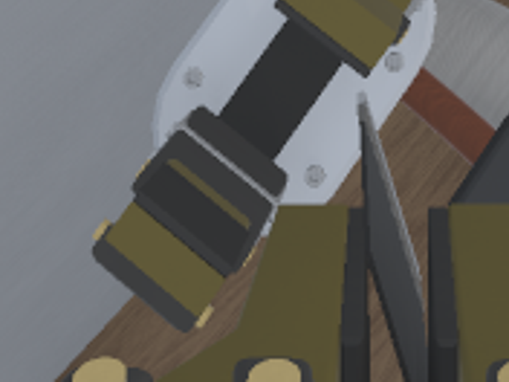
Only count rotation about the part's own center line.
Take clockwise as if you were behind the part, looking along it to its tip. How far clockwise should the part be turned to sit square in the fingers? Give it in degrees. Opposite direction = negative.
17

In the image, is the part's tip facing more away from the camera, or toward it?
away
